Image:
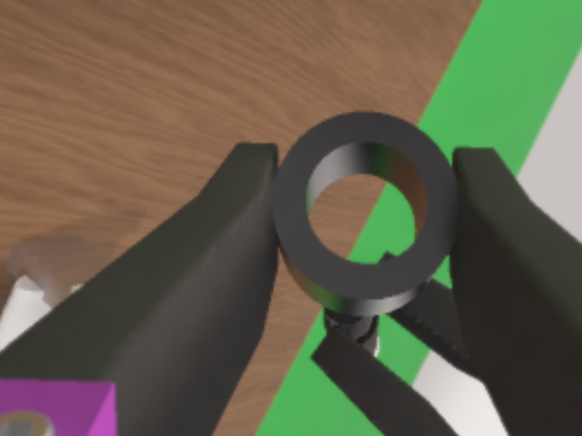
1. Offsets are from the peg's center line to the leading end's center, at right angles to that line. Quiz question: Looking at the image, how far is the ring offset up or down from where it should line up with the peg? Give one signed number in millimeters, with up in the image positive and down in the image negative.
+9.4 mm
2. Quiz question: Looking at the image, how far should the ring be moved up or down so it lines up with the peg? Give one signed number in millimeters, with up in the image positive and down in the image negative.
-9.4 mm
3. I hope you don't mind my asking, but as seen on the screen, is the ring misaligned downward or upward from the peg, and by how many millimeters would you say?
Upward, 9.4 mm
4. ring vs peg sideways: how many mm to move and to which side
2.8 mm, left
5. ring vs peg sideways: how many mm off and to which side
2.8 mm, right
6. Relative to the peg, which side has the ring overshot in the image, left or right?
Right
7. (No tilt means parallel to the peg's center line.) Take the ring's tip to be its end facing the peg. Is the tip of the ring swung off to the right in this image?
No.
